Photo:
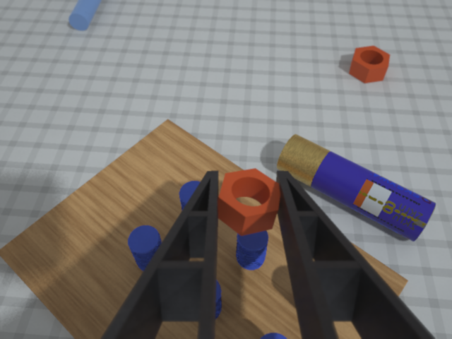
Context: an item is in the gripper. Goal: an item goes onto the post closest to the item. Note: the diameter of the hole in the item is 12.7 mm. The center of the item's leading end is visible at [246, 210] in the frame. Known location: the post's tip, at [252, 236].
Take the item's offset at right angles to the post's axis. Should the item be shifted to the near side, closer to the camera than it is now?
Yes
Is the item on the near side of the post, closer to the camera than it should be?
No
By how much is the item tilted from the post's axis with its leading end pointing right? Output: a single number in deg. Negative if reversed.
-5
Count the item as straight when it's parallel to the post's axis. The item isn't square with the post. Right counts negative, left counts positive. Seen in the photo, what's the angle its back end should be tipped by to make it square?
5°
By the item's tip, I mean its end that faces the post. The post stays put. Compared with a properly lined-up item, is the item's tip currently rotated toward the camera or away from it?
The tip is rotated 9° toward the camera.
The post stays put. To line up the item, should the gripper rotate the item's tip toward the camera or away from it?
Rotate the tip 9° away from the camera.
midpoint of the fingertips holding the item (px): [247, 186]
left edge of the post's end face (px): [237, 234]
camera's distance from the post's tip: 15.2 cm
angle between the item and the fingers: 71°
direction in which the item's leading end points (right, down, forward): [-0.11, 0.71, 0.70]
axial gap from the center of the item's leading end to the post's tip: 14.3 mm
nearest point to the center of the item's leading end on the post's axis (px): [255, 216]
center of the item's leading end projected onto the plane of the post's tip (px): [244, 230]
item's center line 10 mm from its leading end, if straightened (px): [247, 195]
